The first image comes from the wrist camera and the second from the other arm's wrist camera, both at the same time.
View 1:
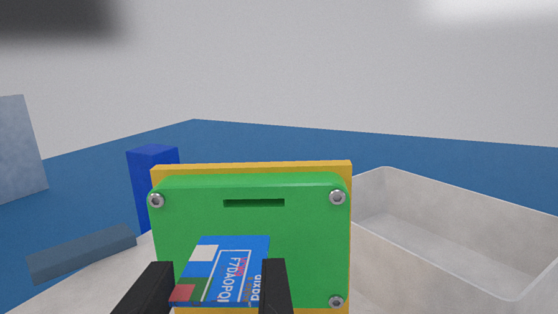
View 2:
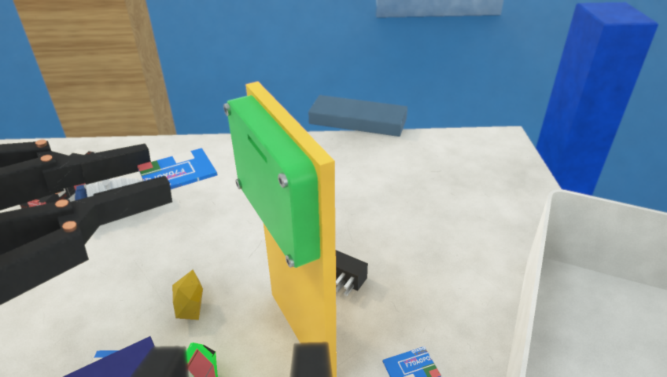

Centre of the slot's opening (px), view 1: [253, 203]
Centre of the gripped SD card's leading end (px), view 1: [235, 237]
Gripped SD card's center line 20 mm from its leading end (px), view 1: [223, 274]
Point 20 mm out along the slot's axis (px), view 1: [246, 227]
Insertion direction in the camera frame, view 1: [0.06, -0.31, 0.95]
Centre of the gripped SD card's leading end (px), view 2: [209, 161]
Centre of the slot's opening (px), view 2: [256, 148]
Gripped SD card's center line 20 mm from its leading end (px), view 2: [168, 172]
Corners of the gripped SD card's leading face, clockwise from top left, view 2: [202, 147], [217, 171], [217, 175], [202, 151]
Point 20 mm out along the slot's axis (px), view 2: [218, 159]
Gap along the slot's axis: 23 mm
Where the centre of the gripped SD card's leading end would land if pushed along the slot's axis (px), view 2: [254, 148]
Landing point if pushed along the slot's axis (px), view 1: [245, 207]

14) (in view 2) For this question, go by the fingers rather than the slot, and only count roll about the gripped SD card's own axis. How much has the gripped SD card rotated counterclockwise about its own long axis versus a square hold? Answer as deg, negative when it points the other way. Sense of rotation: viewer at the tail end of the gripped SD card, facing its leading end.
+1

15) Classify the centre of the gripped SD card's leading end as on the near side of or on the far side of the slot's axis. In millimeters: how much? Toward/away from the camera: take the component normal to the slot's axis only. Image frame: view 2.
4 mm to the far side

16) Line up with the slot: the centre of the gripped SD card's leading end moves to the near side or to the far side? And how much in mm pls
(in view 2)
4 mm to the near side
